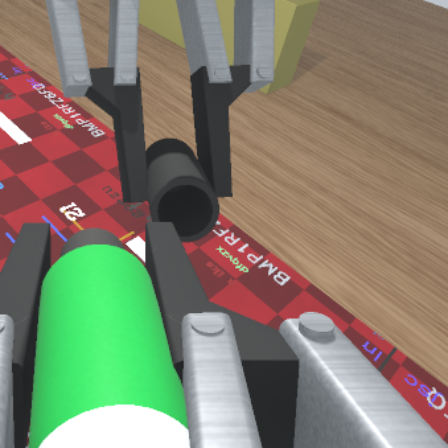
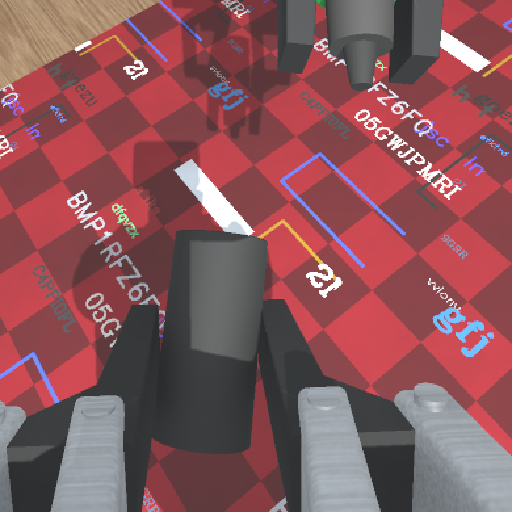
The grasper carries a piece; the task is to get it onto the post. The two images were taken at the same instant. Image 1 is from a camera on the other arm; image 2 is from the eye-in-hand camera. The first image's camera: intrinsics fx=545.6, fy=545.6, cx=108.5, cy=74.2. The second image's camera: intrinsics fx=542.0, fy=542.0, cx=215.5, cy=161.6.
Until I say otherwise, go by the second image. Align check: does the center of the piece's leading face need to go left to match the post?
No

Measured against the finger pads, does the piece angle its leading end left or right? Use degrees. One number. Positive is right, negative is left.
8.3

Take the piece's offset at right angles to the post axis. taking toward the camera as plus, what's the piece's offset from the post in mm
-3.8 mm

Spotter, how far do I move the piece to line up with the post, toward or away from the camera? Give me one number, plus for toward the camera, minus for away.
+3.8 mm

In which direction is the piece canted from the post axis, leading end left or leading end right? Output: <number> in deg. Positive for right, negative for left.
4.0

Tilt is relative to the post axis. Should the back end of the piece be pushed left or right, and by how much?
Right, 4.0°

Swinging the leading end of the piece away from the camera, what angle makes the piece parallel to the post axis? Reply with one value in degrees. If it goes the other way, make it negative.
-1.1
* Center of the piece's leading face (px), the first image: (185, 211)
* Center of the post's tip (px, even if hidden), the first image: (90, 239)
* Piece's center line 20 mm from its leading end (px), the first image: (176, 185)
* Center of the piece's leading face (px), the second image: (221, 236)
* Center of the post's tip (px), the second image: (361, 86)
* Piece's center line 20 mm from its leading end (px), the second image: (211, 334)
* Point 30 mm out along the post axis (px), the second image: (365, 228)
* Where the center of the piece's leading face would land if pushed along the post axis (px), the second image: (226, 94)
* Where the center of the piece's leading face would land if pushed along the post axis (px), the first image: (215, 268)

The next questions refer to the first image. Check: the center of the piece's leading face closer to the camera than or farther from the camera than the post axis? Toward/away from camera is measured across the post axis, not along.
Farther
